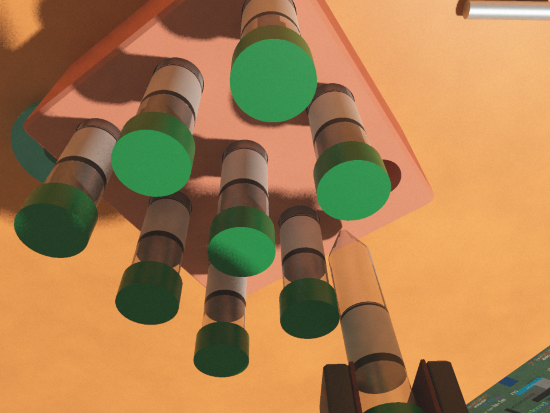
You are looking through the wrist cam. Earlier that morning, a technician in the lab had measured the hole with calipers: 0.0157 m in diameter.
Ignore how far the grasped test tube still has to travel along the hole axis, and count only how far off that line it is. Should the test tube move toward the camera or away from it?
toward
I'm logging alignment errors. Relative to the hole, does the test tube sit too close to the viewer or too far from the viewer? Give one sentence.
It sits too far from the viewer.
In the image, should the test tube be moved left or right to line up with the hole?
Right
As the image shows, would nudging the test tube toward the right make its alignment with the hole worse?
No
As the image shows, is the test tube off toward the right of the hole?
No
